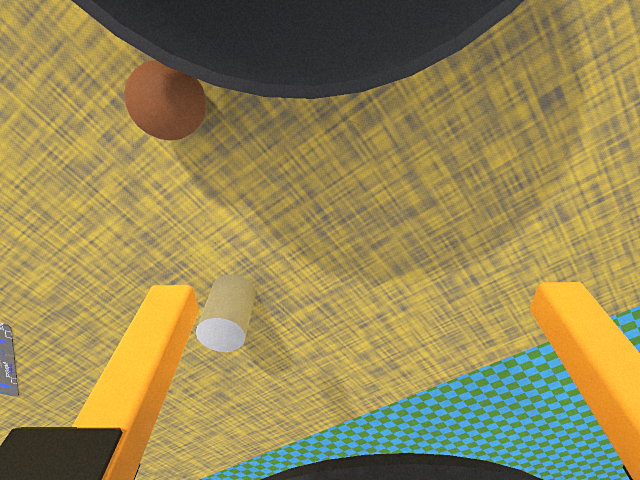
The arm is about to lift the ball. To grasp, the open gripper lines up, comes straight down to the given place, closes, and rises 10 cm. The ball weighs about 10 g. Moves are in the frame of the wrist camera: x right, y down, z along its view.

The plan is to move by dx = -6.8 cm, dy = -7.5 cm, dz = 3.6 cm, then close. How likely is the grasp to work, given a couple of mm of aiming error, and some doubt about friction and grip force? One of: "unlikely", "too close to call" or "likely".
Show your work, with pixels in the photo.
Open fingertips: (62, 106) and (318, 101)
Their height above the table: 1.7 cm
Way in: clear.
The fingers overlap it by 1.5 cm from their tips.
Width at the pads: 3.0 cm
Once gripped, the pads press on it about 10° from head-on.
Weight: about 10 g
Center of mass: (166, 101), 0.1 cm horizontally from the middle of where it's gripped
The pads can hold that.
Answer: likely

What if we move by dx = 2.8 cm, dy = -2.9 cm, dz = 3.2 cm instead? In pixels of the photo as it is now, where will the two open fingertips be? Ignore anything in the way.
(290, 214) and (558, 210)

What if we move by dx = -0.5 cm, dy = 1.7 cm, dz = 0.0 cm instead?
(181, 349) and (515, 348)
